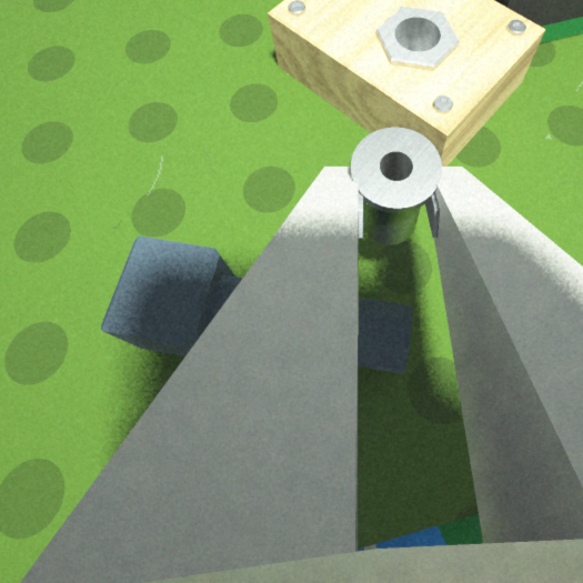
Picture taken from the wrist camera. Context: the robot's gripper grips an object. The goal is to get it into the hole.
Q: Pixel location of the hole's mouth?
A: (417, 34)
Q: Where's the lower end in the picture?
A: (389, 219)
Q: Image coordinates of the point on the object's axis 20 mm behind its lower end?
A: (395, 173)
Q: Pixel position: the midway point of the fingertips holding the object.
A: (392, 177)
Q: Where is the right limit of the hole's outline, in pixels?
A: (440, 36)
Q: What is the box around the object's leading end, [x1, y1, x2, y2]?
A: [362, 194, 416, 244]
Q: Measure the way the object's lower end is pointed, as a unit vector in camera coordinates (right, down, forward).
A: [0.01, 0.43, 0.90]
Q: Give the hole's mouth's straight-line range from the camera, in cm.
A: 13.1 cm
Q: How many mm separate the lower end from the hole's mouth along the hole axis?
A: 1 mm
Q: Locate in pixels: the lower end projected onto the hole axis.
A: (418, 30)
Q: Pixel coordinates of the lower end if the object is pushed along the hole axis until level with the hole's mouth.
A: (389, 221)
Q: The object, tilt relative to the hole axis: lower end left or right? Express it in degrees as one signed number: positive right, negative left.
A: 0
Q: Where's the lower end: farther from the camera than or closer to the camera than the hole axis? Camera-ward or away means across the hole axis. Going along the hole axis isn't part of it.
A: Closer
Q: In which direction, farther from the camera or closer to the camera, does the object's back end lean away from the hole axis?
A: Closer
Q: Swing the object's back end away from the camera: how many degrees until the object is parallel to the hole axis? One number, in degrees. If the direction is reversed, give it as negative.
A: 2
